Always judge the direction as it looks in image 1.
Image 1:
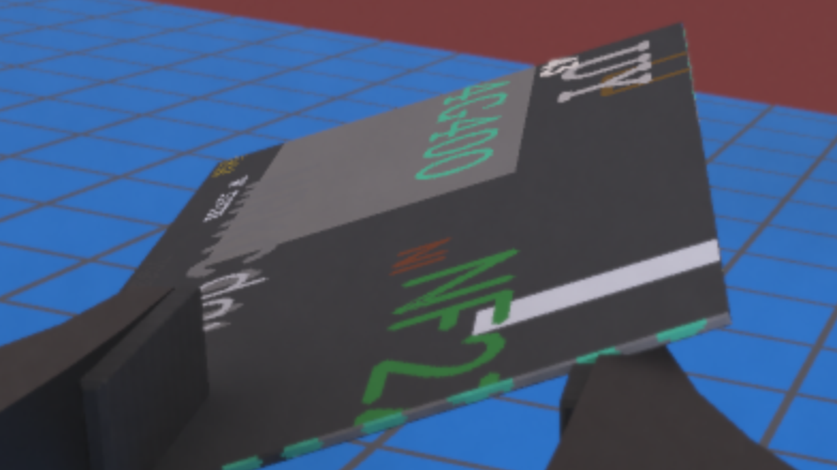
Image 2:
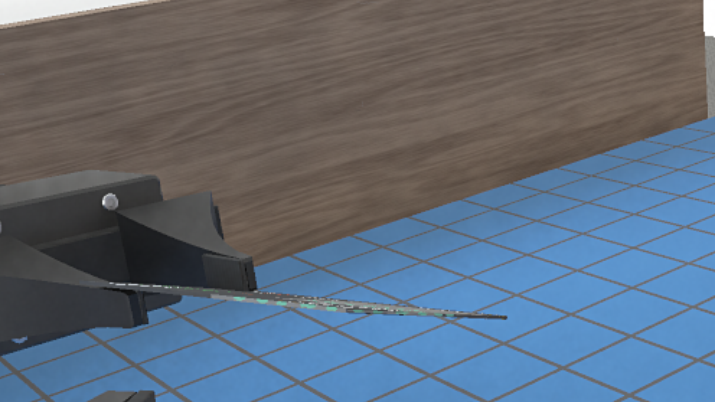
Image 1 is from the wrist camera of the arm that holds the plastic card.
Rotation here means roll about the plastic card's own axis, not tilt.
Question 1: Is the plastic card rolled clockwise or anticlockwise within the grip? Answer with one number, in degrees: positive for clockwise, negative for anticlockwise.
-18

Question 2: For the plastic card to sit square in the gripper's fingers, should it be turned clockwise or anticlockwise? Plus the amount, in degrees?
18 degrees clockwise
